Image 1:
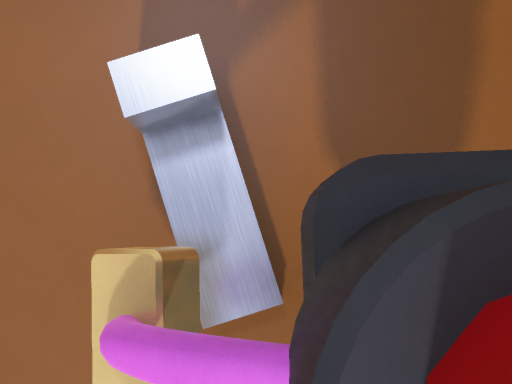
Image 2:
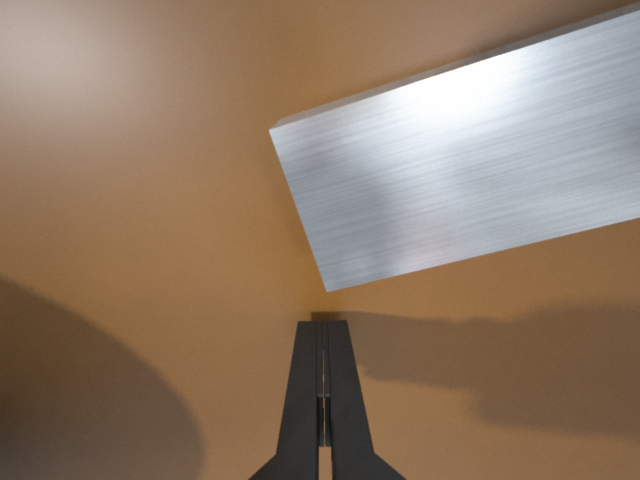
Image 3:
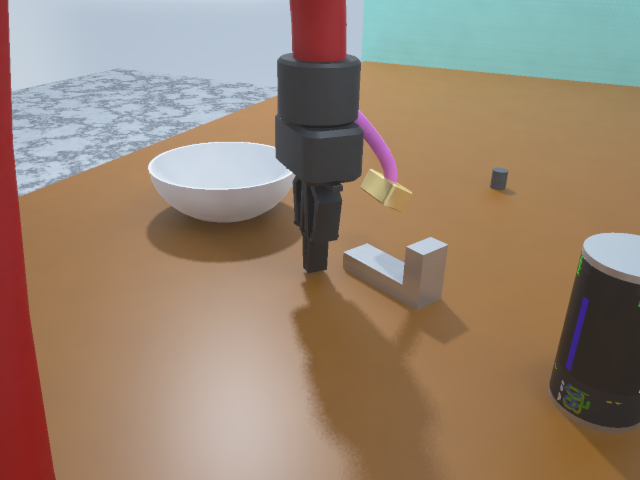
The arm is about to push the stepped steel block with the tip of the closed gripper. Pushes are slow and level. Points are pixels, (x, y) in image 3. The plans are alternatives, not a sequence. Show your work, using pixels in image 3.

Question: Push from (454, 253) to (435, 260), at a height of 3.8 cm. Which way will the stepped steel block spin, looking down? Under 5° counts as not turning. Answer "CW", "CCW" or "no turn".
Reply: Center of mass: (400, 271)
Looking along the push, its line passes 2.9 cm left of the center of mass.
Pushing on the left turns it clockwise.
Answer: CW

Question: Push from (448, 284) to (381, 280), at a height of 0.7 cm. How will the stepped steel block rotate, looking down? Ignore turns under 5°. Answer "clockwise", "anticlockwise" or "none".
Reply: Center of mass: (400, 271)
Looking along the push, its line passes 0.1 cm left of the center of mass.
The fingertip meets that side 44° from head-on, so it slides along it, and the force ends up left of the center of mass.
That turns it clockwise.
Answer: clockwise

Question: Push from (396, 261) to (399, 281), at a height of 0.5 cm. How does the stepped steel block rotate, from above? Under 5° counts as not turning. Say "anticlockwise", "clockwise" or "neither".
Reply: Center of mass: (400, 271)
The line of the push goes through the center of mass.
The fingertip meets that side 47° from head-on, so it slides along it, and the force ends up right of the center of mass.
That turns it counterclockwise.
Answer: anticlockwise

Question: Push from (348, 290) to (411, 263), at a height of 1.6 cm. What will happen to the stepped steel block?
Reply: Center of mass: (400, 271)
Looking along the push, its line passes 0.7 cm left of the center of mass.
Pushing on the left turns it clockwise.
Answer: It slides, and turns clockwise by about 45° (seen from above).
